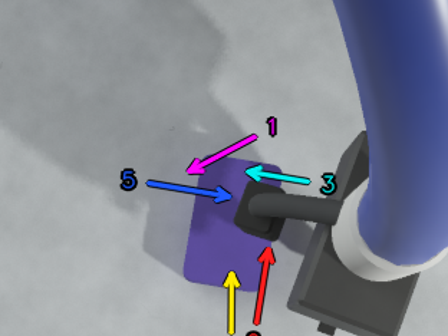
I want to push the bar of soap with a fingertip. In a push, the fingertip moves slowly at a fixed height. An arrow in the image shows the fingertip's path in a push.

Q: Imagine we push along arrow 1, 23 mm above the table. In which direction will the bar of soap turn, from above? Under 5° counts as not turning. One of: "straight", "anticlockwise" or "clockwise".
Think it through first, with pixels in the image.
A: The push goes from (254, 136) to (189, 171).
In the image, it goes mostly left.
The center of mass is at (232, 224).
The push's line passes above the center of mass.
Pushing left, above the center of mass, turns it counterclockwise.
Answer: anticlockwise
